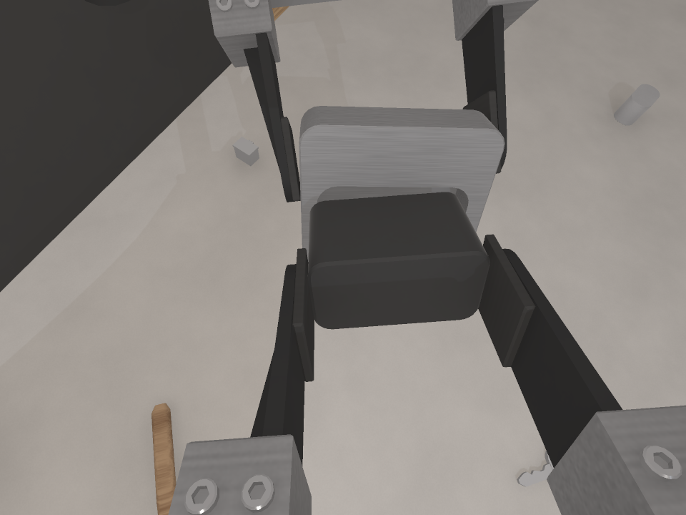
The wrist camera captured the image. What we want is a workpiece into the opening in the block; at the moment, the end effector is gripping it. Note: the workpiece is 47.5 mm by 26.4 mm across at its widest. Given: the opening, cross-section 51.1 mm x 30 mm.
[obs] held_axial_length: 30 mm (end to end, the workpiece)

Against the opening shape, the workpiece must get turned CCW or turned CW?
CW
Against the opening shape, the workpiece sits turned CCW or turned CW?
CCW
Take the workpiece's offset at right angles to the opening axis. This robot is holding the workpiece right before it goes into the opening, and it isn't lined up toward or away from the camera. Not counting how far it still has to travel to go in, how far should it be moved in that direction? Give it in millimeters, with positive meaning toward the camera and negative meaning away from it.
-3.1 mm
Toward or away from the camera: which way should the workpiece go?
Away from the camera
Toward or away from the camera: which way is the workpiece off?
Toward the camera
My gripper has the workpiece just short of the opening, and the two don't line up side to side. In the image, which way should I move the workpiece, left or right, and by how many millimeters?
Right, 2.5 mm
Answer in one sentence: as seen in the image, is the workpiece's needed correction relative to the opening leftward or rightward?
Its needed correction is rightward.
